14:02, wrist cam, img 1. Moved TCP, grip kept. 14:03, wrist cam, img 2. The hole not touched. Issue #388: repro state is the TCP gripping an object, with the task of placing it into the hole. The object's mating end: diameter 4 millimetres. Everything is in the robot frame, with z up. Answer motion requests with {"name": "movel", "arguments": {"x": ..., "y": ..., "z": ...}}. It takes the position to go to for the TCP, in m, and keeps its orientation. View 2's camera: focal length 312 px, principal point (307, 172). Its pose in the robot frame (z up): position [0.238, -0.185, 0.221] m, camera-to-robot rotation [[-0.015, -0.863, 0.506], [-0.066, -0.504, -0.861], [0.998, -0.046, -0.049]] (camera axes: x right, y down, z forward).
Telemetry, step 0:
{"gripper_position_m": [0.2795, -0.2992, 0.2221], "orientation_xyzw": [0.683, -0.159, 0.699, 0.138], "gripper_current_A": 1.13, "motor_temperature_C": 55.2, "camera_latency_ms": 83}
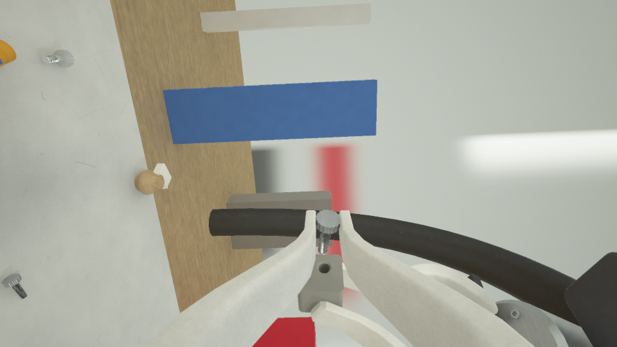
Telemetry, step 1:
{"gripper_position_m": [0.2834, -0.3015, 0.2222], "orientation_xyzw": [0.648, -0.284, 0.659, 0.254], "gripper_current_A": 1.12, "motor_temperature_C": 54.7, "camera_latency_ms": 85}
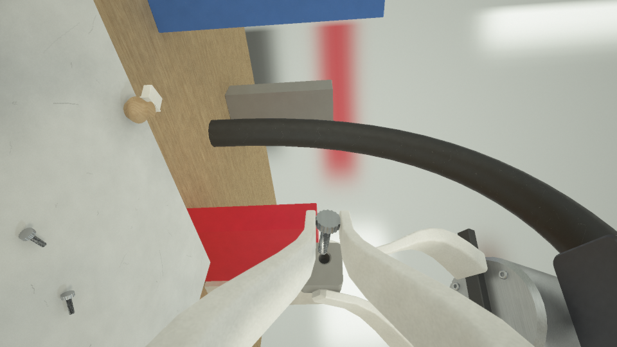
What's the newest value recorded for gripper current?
1.12 A
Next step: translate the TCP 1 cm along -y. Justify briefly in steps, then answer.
Now at [0.2834, -0.3015, 0.2222]
Move by [0.0000, -0.0100, 0.0000]
x: 0.2834 + 0.0000 = 0.2834
y: -0.3015 - 0.0100 = -0.3115
z: 0.2222 + 0.0000 = 0.2222
So: {"name": "movel", "arguments": {"x": 0.2834, "y": -0.3115, "z": 0.2222}}
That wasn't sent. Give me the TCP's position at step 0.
[0.2795, -0.2992, 0.2221]
